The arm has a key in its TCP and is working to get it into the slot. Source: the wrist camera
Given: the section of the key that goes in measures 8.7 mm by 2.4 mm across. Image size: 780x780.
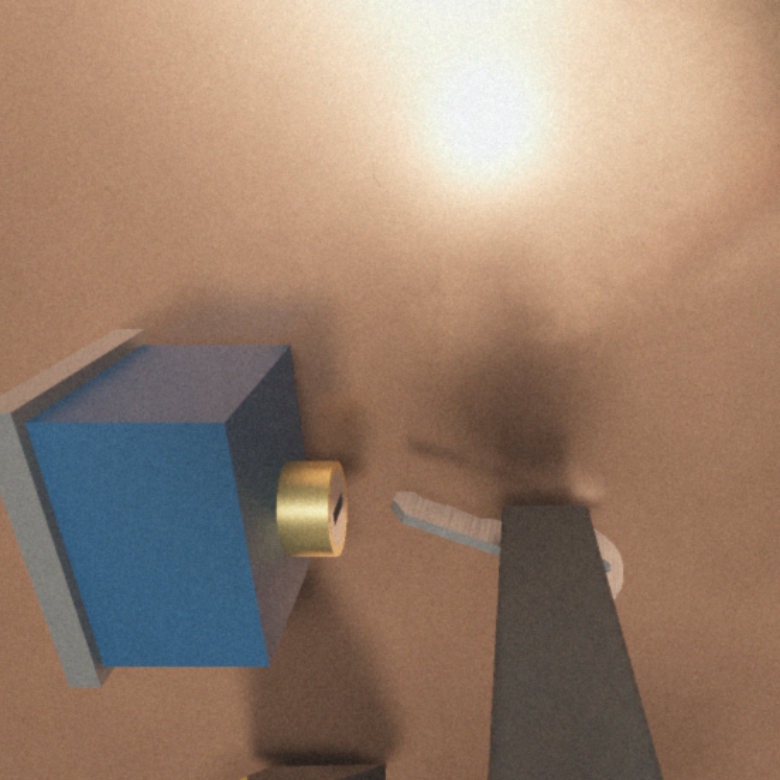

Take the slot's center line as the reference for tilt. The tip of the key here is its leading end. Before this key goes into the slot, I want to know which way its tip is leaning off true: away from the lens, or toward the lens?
Toward the lens

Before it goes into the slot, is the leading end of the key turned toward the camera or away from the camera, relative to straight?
toward

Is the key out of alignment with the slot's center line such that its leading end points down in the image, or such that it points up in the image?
Up

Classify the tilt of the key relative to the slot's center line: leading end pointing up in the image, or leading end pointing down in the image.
Up

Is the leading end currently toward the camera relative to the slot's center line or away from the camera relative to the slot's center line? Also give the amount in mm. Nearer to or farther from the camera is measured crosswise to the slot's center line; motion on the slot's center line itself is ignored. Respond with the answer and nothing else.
Away, 2.9 mm

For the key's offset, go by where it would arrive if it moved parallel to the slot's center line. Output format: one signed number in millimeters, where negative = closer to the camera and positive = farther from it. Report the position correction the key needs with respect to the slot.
-2.9

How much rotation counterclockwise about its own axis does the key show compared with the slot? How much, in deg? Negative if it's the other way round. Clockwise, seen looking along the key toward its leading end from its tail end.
10

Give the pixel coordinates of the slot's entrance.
(337, 508)

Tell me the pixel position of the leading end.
(393, 500)

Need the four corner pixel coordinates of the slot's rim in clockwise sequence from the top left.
(341, 490), (342, 504), (334, 527), (332, 513)

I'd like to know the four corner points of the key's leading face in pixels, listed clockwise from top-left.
(396, 491), (393, 500), (390, 508), (393, 499)

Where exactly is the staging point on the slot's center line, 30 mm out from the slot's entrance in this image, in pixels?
(494, 508)

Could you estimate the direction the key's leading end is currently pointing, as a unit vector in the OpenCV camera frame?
[-0.94, -0.33, -0.10]

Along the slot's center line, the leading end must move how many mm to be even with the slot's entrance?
10.3 mm

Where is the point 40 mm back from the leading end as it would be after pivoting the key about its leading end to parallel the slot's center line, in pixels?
(598, 500)

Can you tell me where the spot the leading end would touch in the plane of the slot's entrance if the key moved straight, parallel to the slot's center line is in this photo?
(340, 500)

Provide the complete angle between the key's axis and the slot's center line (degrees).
20 deg
